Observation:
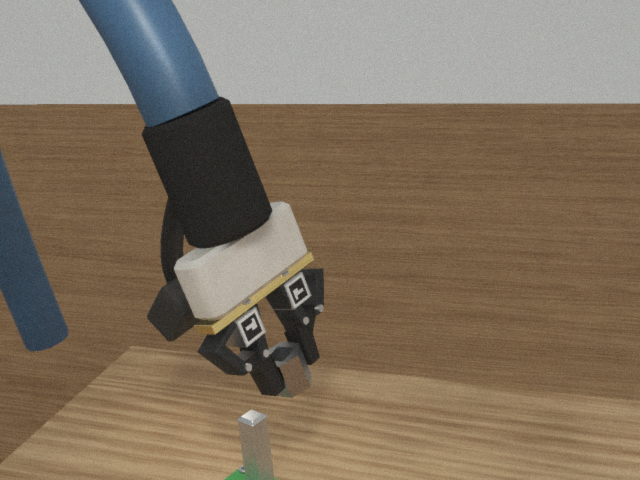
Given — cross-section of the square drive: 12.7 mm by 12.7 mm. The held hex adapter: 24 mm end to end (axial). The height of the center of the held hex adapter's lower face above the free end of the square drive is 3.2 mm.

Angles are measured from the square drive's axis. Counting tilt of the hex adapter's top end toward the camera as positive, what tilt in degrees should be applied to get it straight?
-4°

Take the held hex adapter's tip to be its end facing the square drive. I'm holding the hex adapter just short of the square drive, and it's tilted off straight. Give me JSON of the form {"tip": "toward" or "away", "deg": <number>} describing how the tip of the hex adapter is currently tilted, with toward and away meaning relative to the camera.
{"tip": "away", "deg": 4}

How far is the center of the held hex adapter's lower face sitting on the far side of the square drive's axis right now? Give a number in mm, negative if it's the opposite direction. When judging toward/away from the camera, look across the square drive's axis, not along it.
22.4

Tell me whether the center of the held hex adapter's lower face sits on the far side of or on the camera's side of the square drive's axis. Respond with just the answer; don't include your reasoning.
Far side

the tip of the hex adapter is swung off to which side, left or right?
right

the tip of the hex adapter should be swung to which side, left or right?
left

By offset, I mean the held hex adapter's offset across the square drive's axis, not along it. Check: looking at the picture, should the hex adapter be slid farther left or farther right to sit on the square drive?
Farther left

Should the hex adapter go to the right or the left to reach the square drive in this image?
The left

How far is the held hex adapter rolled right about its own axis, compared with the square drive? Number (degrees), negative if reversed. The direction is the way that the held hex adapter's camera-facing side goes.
7

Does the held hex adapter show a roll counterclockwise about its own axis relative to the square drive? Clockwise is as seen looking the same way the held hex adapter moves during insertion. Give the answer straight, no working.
Yes
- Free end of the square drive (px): (251, 415)
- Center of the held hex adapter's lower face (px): (293, 385)
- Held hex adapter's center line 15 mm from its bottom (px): (285, 365)
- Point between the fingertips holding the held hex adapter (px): (291, 375)
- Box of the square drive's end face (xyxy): [239, 408, 264, 422]
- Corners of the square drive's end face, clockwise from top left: (239, 416), (251, 408), (264, 413), (252, 422)
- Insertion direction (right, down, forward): [0.08, 0.93, 0.36]
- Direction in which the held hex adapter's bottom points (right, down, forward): [0.31, 0.85, 0.43]
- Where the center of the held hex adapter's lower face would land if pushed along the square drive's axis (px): (293, 389)
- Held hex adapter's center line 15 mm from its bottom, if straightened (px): (290, 363)
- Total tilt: 14°
